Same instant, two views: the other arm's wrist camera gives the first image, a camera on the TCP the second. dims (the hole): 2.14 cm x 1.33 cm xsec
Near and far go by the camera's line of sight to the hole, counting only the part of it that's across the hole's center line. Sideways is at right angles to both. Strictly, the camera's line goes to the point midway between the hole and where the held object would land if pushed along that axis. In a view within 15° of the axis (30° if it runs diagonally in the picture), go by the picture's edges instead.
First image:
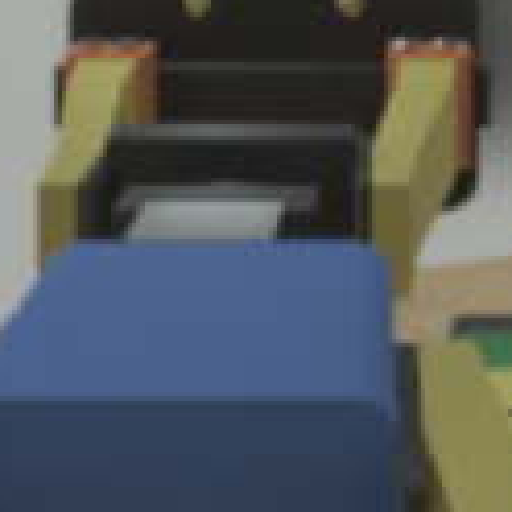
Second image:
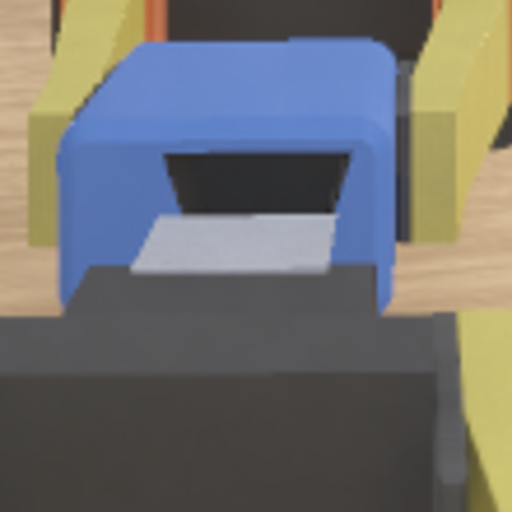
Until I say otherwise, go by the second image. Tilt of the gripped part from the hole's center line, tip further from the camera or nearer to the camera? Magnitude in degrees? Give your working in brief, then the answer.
If it were straight, the gripped part would be seen about 17° from end-on
It's seen about 17° from end-on
Its rear end leans 17 - 17 = 0°
So: 0°
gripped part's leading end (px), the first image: [199, 282]
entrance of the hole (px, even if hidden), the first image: [186, 329]
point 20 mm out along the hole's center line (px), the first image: [204, 280]
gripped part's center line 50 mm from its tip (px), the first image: [233, 194]
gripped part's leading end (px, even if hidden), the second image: [248, 267]
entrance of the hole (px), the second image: [257, 212]
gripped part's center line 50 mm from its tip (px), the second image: [190, 458]
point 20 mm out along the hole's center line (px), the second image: [242, 263]
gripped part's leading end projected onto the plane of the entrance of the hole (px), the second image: [263, 215]
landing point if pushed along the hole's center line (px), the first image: [180, 332]
